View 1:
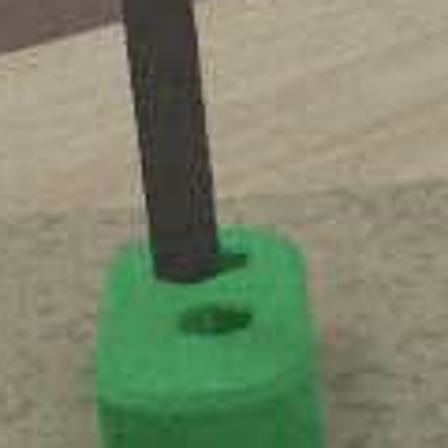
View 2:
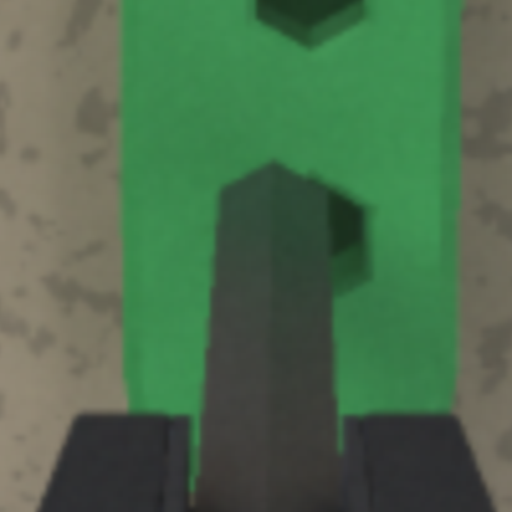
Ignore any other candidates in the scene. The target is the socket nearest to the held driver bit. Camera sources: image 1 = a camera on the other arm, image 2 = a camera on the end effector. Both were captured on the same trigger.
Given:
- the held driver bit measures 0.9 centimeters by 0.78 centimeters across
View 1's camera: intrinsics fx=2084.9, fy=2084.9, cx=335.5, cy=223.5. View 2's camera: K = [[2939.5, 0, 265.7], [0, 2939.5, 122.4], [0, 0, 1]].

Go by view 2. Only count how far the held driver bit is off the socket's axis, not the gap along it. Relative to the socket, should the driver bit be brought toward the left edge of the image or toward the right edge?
It should be brought toward the right edge.
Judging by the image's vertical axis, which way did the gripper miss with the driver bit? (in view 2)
Up
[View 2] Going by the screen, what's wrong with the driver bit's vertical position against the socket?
It's high
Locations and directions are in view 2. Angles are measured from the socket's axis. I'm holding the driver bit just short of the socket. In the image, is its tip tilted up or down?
Up
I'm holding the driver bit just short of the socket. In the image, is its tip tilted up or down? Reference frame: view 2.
Up
